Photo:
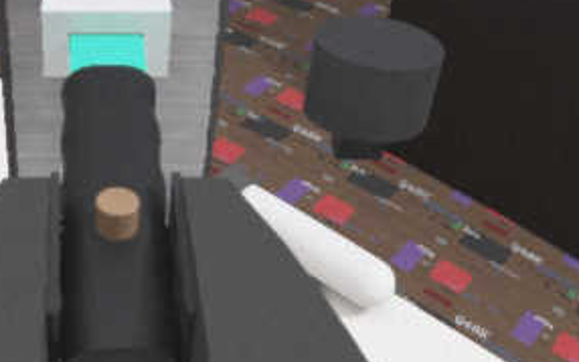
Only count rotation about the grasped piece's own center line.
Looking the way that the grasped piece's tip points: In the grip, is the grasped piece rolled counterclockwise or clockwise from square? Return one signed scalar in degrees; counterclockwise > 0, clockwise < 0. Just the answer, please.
0

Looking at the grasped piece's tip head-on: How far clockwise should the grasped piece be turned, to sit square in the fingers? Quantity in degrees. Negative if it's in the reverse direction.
0

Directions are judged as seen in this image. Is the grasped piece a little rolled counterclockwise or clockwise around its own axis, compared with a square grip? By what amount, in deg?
0°

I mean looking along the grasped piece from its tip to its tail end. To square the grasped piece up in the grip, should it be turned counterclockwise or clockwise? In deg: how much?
0°
